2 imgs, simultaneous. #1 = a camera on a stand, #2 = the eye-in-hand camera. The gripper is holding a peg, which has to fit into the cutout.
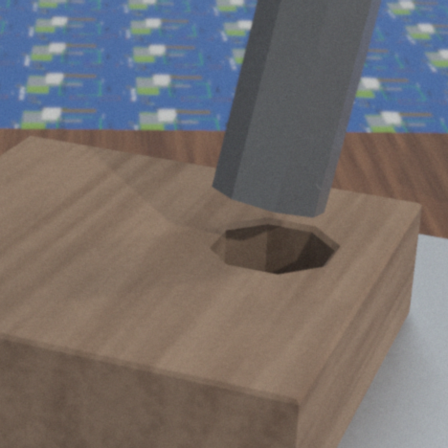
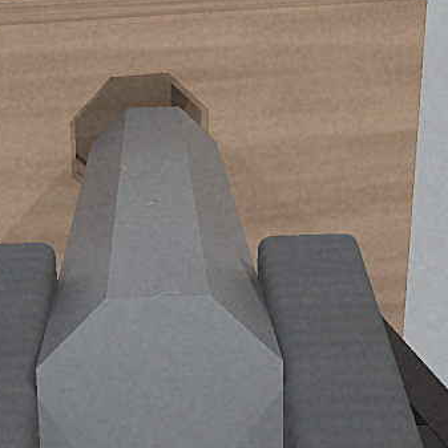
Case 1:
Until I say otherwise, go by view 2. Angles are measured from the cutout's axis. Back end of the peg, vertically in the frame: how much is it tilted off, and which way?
7°, up
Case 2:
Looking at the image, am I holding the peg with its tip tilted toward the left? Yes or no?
No
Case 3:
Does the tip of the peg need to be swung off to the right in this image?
No.
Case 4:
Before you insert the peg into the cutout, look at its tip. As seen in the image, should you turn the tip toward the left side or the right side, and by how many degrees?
The left side, 14 degrees
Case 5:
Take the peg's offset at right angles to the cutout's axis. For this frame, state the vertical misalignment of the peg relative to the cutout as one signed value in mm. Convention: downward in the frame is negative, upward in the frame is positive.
-1.2 mm
